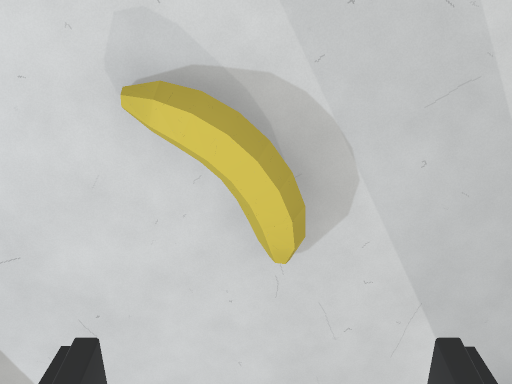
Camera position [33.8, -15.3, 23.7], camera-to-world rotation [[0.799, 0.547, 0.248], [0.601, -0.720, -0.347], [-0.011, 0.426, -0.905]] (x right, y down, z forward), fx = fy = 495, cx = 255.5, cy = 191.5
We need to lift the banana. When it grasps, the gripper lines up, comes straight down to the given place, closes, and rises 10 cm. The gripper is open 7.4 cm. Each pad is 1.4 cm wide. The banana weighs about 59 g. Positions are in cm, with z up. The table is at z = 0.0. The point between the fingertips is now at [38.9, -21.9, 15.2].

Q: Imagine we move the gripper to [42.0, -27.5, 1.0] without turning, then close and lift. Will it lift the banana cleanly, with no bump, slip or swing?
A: No

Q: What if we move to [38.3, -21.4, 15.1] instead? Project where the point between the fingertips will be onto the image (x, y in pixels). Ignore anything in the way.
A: [260, 336]

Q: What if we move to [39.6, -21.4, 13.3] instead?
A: [296, 312]

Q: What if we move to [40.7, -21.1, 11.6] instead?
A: [329, 287]

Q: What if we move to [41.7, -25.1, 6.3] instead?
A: [270, 284]
